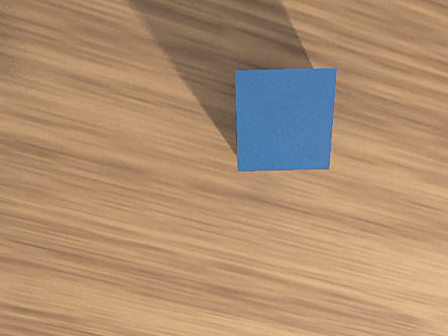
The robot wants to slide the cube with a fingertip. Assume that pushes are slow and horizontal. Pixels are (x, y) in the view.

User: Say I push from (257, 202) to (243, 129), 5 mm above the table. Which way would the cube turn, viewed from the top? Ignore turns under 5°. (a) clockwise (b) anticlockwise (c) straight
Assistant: a
